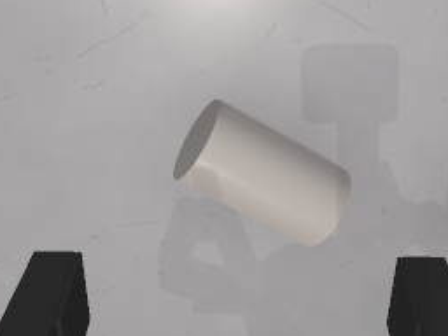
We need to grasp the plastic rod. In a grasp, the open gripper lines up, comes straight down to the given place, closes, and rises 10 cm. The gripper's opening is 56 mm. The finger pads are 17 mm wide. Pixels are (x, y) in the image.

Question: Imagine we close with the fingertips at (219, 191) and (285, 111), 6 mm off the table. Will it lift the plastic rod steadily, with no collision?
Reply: Yes.
